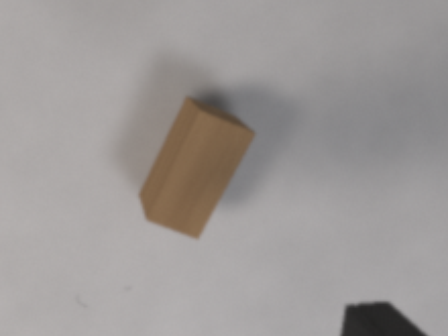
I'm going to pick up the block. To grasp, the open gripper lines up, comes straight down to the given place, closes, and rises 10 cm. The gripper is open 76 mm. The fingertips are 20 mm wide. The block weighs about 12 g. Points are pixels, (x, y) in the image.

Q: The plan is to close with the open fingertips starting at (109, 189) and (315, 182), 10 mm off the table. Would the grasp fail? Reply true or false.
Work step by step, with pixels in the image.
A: Way in: clear.
The fingers overlap it by 12 mm from their tips.
Width at the pads: 23 mm
Once gripped, the pads press on it head-on.
Weight: about 12 g
Center of mass: (192, 166), 9 mm horizontally from the middle of where it's gripped
The pads can hold that.
Answer: false
